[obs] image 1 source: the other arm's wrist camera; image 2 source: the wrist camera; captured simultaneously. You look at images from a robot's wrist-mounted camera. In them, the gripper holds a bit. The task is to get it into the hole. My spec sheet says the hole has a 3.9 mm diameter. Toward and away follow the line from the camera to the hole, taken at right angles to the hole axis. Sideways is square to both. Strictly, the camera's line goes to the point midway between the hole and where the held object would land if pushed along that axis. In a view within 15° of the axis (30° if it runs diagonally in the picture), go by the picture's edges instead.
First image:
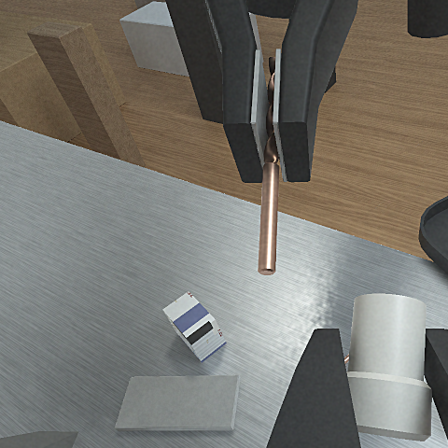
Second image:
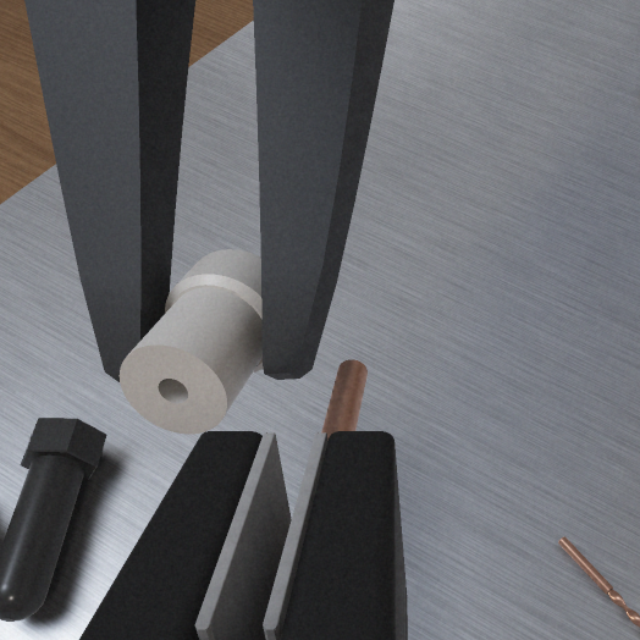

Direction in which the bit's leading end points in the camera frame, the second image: [0.00, -0.54, 0.84]
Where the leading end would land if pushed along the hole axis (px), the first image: (265, 280)
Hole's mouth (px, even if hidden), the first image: (389, 303)
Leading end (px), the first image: (266, 273)
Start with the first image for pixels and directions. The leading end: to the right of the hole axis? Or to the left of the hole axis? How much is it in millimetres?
24.3 mm left
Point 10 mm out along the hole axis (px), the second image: (133, 443)
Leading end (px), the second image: (353, 369)
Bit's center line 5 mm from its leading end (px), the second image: (347, 396)
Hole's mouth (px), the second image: (173, 391)
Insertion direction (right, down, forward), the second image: [0.12, -0.53, 0.84]
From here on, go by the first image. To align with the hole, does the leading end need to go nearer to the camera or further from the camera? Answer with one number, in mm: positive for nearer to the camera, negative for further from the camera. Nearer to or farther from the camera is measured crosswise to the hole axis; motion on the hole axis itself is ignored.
-5.9
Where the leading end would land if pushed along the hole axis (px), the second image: (356, 363)
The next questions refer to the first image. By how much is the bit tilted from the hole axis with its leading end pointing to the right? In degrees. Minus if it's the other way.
7
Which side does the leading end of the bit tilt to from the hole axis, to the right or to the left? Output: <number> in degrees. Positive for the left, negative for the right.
-7
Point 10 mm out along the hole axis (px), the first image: (392, 256)
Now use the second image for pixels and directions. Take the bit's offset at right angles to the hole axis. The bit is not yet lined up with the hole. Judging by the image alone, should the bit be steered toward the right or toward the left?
Toward the left
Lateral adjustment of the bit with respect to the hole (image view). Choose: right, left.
Left
